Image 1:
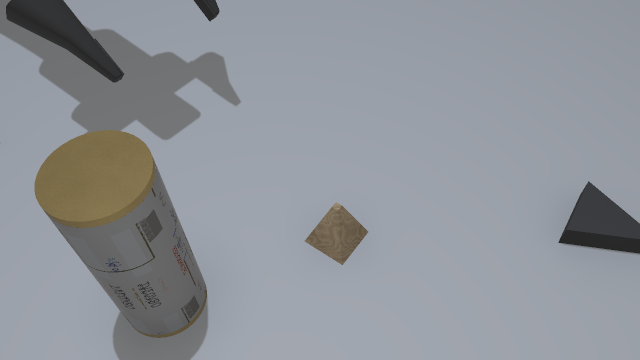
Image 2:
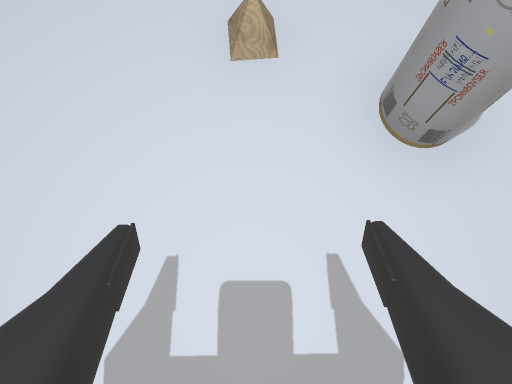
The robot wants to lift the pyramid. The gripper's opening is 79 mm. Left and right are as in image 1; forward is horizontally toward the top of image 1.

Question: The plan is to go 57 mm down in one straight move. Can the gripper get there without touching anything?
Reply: Yes.
